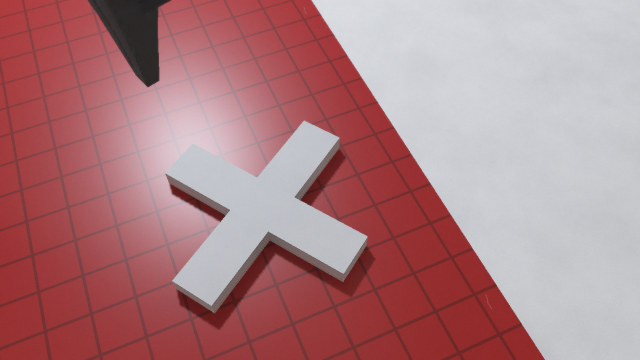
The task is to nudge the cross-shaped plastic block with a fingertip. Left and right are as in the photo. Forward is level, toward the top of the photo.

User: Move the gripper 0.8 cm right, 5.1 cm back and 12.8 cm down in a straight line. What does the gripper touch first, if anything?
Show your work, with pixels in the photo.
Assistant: Path of the gripper's tip: (148, 79) to (201, 284)
Height above the table: 13.0 cm to 0.2 cm
After 12.7 cm, a finger hits the cross-shaped plastic block at (190, 270).
Answer: The cross-shaped plastic block
